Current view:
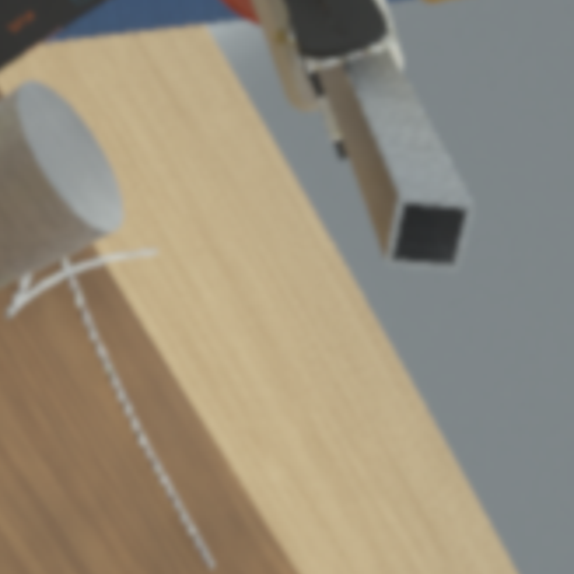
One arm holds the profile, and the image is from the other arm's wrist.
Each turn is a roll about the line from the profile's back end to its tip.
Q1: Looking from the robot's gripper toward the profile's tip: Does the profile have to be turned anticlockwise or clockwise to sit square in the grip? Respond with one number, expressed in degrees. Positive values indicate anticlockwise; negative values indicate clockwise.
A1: -26

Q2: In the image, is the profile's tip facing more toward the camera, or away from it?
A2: toward

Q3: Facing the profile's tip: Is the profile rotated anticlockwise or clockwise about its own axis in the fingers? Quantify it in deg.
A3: 26 degrees clockwise
